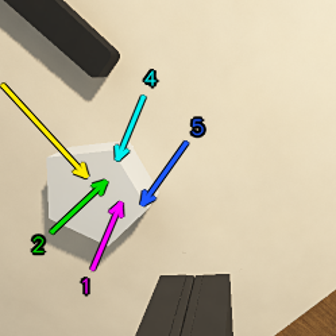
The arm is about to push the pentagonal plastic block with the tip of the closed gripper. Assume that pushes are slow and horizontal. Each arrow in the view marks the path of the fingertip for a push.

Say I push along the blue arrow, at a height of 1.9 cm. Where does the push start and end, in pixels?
From (186, 143) to (142, 203)

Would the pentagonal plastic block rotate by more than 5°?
Yes
